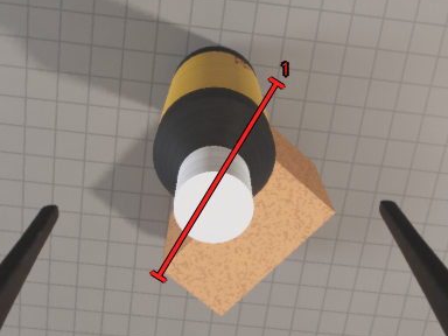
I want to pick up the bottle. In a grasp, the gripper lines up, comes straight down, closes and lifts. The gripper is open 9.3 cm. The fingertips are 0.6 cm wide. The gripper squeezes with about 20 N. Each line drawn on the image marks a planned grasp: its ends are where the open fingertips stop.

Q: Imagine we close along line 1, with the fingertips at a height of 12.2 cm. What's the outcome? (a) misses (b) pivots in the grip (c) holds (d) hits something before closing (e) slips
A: c
